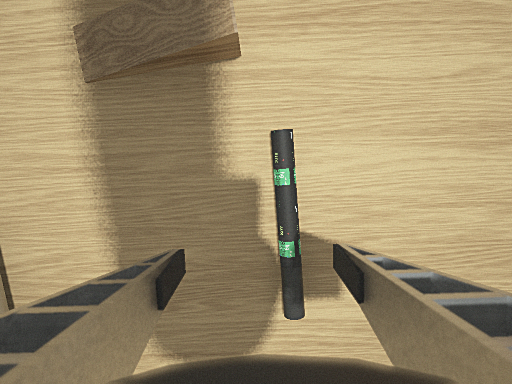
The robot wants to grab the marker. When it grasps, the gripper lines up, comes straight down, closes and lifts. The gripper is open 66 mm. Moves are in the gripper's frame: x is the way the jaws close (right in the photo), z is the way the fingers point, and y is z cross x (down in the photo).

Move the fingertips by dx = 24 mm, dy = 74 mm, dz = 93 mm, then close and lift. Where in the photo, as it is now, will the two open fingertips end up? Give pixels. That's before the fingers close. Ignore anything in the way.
(249, 312) and (335, 309)

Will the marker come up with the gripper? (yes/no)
yes

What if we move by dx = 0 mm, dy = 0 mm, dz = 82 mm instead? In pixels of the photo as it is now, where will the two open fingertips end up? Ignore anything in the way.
(210, 222) and (304, 218)

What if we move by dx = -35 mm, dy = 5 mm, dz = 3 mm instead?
(110, 272) and (254, 267)

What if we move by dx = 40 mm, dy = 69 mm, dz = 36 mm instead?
(274, 351) and (386, 347)

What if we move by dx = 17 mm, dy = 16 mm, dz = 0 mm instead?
(225, 293) and (370, 288)
